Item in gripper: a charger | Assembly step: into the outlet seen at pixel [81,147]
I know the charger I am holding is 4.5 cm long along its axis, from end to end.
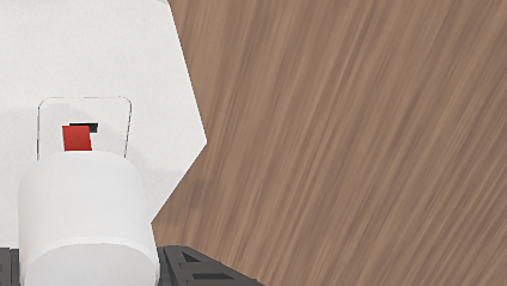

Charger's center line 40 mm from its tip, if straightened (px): [88, 255]

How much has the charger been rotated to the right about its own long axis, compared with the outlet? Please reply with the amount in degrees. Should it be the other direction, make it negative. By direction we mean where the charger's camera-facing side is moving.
0

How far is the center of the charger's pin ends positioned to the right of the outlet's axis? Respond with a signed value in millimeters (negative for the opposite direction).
-2.3

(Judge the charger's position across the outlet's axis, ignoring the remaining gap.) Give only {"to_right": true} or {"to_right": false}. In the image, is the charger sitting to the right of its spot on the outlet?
{"to_right": false}
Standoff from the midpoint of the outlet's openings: 23.3 mm

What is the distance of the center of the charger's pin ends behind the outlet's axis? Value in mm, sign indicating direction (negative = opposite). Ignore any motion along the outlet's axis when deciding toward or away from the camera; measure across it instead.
-15.5

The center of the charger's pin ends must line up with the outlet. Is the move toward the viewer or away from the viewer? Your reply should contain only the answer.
Away
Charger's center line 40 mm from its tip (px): [87, 267]

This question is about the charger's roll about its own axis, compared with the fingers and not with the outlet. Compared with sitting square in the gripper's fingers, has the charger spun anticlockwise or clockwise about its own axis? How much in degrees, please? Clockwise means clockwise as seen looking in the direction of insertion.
0 degrees

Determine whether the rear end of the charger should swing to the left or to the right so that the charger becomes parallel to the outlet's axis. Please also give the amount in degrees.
Right, 1 degree

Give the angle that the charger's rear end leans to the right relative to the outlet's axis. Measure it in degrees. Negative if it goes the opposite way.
-1

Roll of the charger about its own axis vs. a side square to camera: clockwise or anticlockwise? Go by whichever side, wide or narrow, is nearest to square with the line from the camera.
Clockwise

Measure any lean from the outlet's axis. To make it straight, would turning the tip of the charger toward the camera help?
No

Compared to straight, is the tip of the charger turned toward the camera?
Yes
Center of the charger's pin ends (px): [73, 148]
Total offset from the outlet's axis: 15.6 mm
